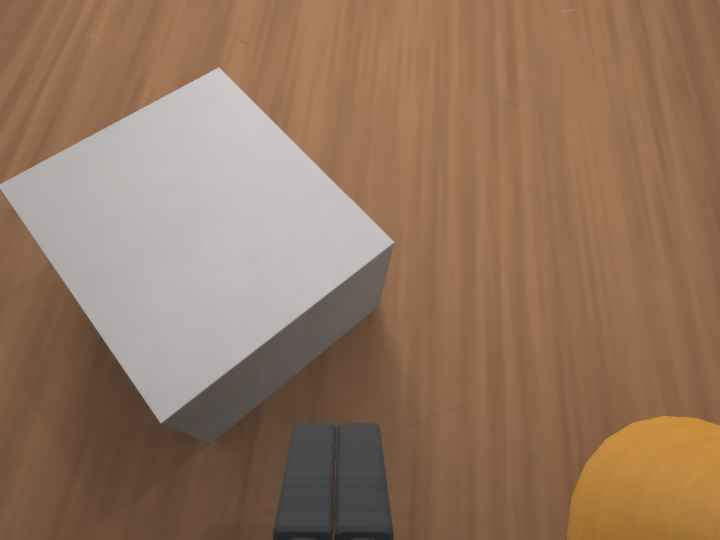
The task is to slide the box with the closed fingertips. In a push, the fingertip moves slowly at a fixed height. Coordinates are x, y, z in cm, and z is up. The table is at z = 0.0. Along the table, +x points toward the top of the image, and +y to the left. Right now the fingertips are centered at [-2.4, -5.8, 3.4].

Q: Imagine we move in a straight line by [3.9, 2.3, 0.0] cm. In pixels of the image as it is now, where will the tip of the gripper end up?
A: [239, 294]

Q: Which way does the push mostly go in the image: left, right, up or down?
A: up

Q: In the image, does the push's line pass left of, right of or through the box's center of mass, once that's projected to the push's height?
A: Through it

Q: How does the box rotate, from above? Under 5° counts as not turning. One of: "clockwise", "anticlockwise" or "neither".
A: neither

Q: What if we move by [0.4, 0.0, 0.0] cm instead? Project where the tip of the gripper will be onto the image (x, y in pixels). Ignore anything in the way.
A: [335, 459]

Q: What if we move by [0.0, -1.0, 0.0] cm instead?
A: [385, 479]

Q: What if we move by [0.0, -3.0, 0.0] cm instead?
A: [483, 479]
